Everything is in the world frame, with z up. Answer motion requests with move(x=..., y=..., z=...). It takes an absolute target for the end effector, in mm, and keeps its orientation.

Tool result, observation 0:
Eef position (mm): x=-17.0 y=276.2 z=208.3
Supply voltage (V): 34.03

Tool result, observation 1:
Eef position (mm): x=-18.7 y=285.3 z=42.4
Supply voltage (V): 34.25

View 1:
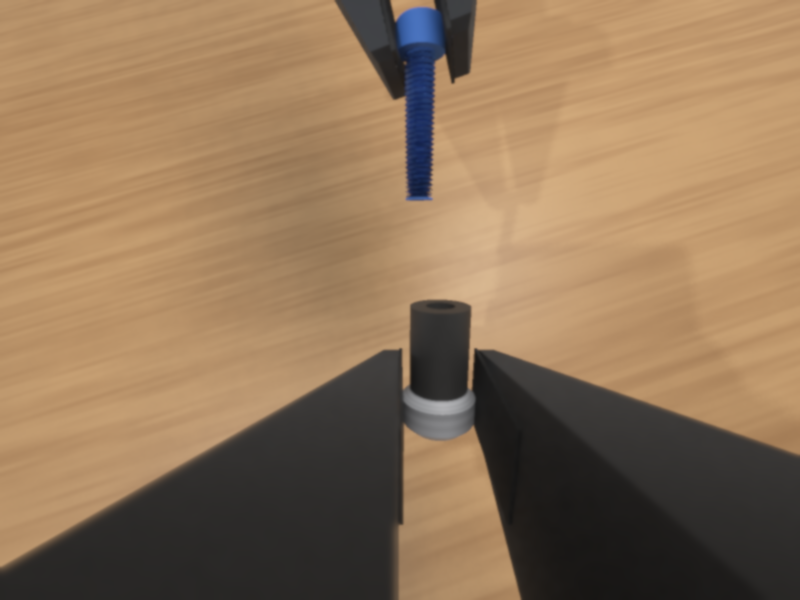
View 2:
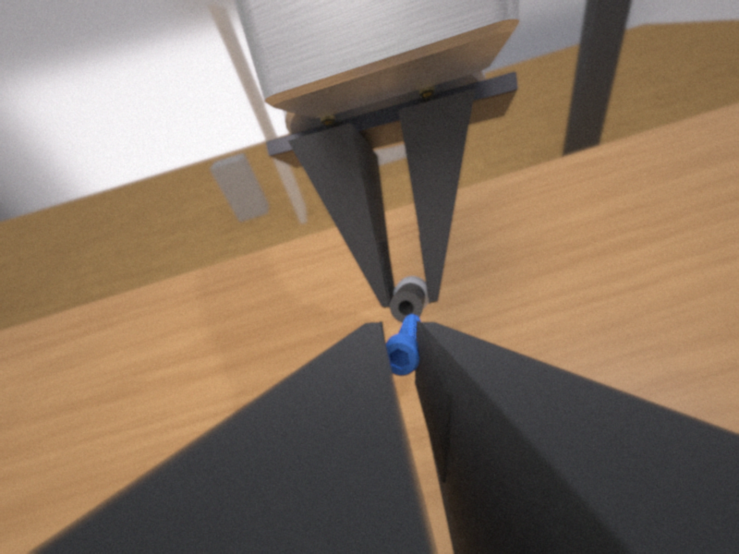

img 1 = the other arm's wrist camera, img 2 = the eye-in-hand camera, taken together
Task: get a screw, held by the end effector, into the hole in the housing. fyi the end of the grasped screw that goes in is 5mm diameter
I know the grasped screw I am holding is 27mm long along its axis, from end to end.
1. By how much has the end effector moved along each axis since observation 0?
x=-1.7 y=9.1 z=-165.9
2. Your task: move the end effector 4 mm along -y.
move(x=-18.7, y=281.3, z=42.4)
